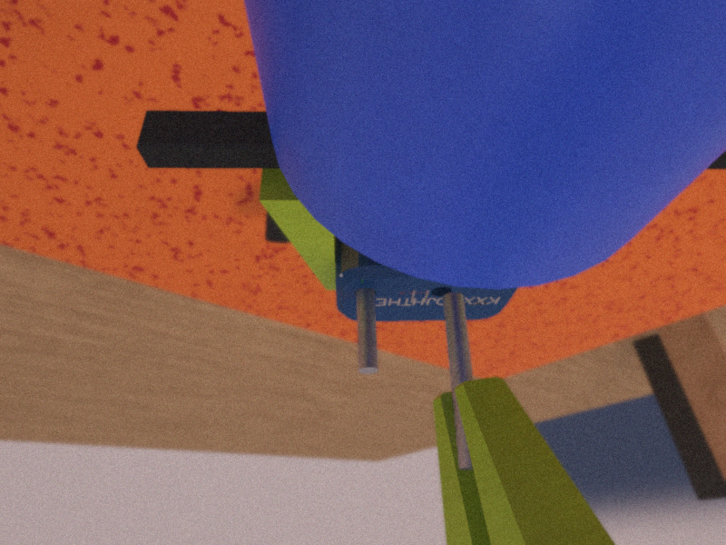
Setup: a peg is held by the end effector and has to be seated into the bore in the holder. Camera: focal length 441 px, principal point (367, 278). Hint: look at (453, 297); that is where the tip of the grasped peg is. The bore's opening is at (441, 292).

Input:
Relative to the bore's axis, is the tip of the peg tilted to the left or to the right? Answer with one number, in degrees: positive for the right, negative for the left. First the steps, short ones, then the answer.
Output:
Tip at (453, 297)
30 mm back along its center line: (469, 447)
If it were straight, that would be at (476, 446)
The difference has a component of 6.8 px to the left
At about 5.73 px/mm, that's 6.8 / 5.73 = 1.2 mm
Its back end leans asin(1.2 / 30) = 2° that way, so its tip points to the right
Answer: 2
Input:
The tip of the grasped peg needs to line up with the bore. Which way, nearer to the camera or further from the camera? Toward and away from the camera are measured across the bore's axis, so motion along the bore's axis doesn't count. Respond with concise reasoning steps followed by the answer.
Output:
Tip at (453, 297), bore at (441, 292)
Gap along the axis ≈ 7.0 mm
Pushed straight in, it lands at (448, 268)
Its miss has a component of 22.0 px nearer to the camera
Scale that way ≈ 2.13 px/mm
Offset = 22.0 / 2.13 = 10.3 mm
Answer: Further
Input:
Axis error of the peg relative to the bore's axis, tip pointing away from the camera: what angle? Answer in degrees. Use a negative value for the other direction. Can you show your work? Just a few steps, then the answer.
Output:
If it were straight, the peg would be seen about 63° from end-on
It's seen about 64° from end-on
Its back end leans 64 - 63 = 1° further from the camera, so its tip points nearer to the camera
Answer: -1
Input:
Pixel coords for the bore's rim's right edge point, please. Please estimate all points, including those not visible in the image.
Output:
(451, 290)
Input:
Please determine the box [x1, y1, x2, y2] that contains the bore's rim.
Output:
[431, 287, 451, 296]
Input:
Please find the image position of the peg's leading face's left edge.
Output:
(442, 298)
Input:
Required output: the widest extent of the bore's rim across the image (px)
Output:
20
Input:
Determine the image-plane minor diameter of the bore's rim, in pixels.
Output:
9
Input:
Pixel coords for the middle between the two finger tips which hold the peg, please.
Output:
(466, 386)
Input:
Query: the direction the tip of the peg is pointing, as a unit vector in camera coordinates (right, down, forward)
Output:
[0.00, -0.87, 0.49]
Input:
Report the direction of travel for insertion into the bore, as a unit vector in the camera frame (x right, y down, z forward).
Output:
[-0.04, -0.86, 0.51]
